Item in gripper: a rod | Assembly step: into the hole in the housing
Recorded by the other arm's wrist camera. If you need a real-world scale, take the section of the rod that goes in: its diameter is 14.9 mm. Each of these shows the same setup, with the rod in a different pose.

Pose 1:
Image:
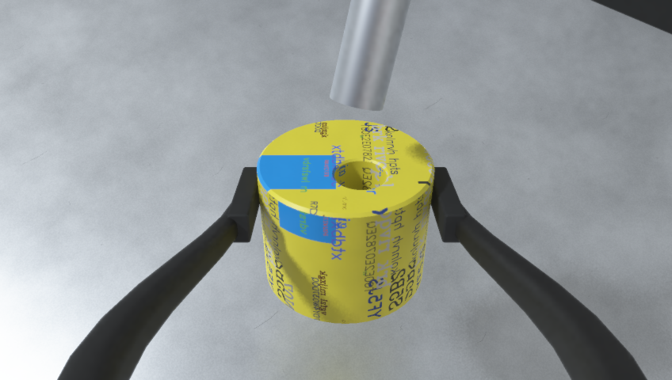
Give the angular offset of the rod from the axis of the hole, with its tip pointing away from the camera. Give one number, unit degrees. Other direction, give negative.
-16.6
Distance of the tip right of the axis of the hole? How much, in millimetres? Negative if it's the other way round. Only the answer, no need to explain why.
-1.8

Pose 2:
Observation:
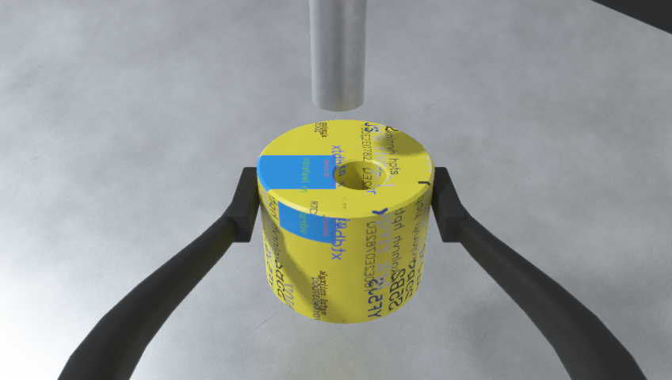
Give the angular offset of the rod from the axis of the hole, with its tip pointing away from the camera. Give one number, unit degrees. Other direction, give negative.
0.0
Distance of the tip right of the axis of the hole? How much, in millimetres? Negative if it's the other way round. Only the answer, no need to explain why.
-6.9

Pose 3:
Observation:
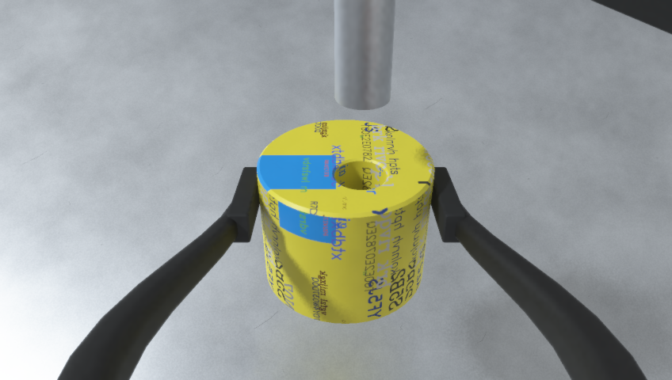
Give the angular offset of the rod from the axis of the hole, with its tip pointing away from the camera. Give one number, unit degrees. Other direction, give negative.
-0.2
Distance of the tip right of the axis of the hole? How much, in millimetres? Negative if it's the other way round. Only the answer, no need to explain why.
-0.1

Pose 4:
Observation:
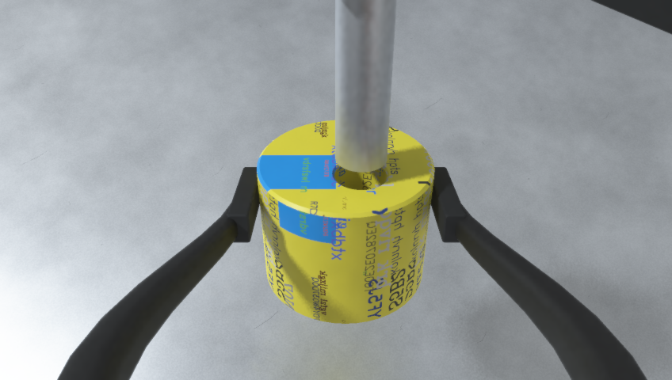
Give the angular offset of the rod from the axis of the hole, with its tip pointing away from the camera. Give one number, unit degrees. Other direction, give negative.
0.0
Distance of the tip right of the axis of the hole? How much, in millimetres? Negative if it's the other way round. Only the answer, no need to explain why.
0.0

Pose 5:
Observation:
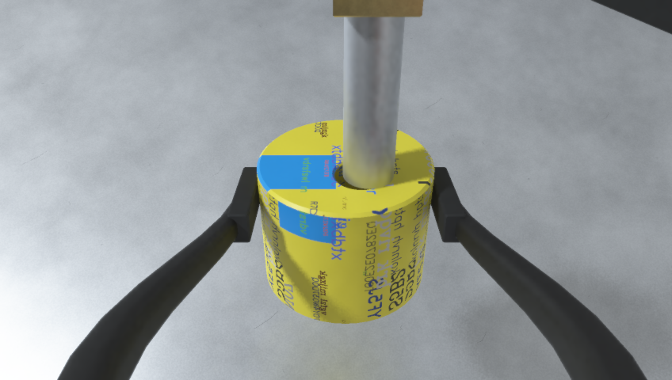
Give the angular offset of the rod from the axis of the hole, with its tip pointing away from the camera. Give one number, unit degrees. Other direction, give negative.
0.0
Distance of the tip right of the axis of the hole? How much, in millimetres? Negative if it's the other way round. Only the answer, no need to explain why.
2.2

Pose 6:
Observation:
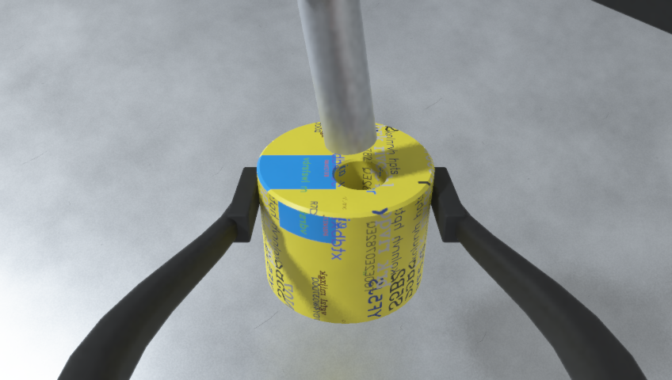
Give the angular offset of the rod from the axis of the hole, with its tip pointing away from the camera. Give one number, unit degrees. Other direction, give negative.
3.1
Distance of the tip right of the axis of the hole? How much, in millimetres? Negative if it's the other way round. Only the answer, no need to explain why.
-3.1

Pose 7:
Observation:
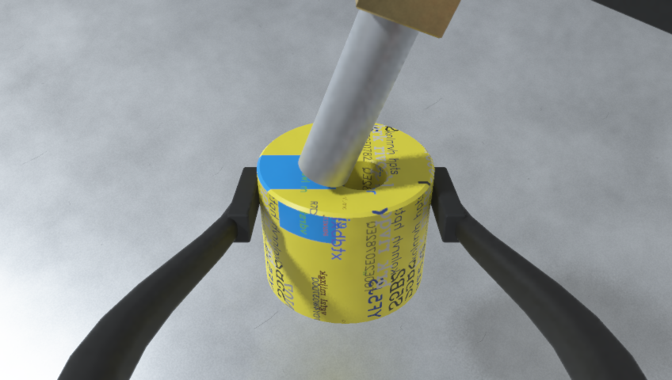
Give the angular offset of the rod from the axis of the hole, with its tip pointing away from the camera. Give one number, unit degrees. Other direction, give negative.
3.2
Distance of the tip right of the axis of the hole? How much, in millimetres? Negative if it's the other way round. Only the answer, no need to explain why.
-10.6

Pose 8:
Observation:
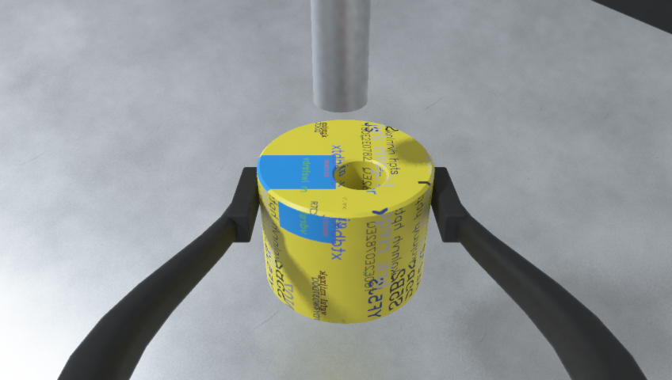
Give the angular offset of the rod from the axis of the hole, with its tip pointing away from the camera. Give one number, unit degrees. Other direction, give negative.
0.0
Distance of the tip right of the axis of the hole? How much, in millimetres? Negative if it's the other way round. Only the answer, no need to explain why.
-6.1
